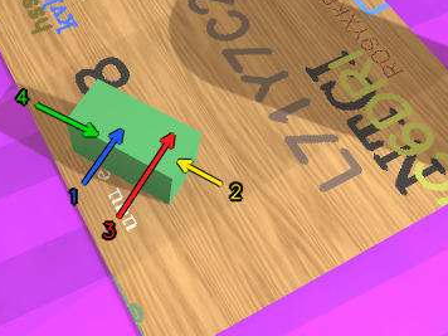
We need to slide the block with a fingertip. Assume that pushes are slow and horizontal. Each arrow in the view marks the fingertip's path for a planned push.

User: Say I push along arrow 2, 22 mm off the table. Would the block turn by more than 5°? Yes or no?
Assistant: No
